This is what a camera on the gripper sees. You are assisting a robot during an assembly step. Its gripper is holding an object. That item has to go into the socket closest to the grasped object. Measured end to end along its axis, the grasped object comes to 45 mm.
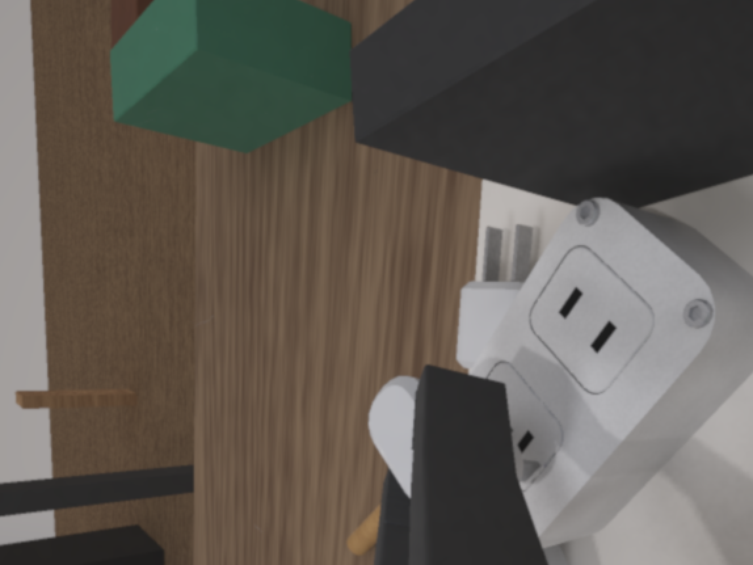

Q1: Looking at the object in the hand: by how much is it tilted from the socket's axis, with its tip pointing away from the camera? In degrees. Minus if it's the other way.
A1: +10.8
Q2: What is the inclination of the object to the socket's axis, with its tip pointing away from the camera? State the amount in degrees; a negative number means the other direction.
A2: +10.8
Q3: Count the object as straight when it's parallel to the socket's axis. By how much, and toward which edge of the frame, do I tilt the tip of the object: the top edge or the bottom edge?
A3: 8.5° toward the top edge
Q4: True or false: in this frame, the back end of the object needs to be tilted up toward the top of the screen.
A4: False
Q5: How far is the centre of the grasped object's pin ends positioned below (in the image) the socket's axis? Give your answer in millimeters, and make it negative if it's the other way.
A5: +7
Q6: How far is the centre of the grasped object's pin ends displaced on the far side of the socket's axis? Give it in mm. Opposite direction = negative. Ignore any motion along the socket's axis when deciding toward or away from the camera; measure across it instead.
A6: -3
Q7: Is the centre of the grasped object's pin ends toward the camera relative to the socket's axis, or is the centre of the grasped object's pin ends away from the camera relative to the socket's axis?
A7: Toward
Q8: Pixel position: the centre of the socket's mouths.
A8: [510, 426]
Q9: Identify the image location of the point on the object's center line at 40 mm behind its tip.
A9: [421, 440]
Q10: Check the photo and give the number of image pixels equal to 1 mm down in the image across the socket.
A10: 3.7
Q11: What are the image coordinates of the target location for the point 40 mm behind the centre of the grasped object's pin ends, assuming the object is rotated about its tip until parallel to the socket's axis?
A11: [398, 469]
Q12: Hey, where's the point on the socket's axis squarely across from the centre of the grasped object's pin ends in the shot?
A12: [508, 426]
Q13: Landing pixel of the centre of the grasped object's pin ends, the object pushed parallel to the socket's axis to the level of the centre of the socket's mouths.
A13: [520, 453]
